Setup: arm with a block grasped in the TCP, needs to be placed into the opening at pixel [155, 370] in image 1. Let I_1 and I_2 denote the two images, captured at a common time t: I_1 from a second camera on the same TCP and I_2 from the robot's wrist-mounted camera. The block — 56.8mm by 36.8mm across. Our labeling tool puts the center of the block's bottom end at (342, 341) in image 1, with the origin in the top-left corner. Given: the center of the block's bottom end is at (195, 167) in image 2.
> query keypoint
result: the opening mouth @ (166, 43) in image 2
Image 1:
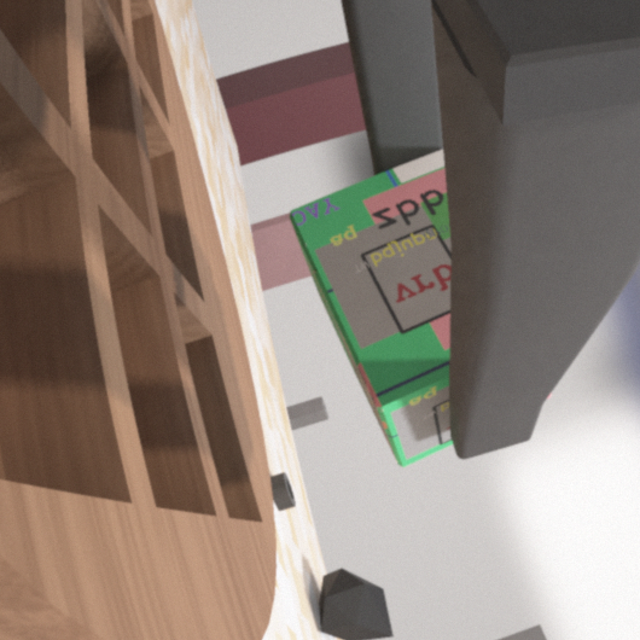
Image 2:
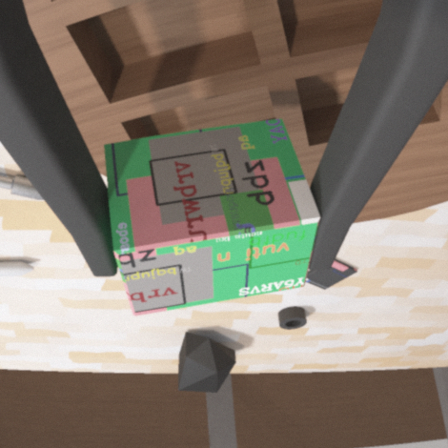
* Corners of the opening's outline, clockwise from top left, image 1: (97, 203), (159, 276), (217, 516), (156, 507)
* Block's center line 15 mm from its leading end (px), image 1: (399, 316)
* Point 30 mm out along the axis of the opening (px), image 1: (291, 327)
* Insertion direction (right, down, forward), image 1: [-0.94, 0.29, -0.15]
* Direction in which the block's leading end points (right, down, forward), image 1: [-0.90, 0.41, -0.17]
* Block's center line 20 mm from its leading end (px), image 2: (206, 213)
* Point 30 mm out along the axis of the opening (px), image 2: (167, 98)
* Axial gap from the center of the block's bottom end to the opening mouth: 39.0 mm
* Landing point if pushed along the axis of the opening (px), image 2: (191, 91)
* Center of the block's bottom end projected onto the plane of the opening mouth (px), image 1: (189, 389)

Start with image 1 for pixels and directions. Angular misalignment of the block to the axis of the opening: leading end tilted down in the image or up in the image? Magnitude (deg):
7° down

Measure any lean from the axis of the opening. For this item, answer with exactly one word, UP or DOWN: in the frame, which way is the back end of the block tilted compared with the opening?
UP

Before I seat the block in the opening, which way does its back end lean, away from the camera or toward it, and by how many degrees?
Away from the camera, by 2 degrees.

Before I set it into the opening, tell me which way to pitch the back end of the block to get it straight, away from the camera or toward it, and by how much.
Toward the camera by 2°

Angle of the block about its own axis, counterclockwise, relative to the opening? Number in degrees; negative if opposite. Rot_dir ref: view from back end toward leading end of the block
-15

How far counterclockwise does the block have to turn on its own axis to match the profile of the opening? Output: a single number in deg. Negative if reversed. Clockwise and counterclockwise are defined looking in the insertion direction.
+15

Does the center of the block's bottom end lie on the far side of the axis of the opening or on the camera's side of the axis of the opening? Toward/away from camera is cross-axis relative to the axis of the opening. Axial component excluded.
Far side

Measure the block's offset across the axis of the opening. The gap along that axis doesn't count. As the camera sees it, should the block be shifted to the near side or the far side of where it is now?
the near side
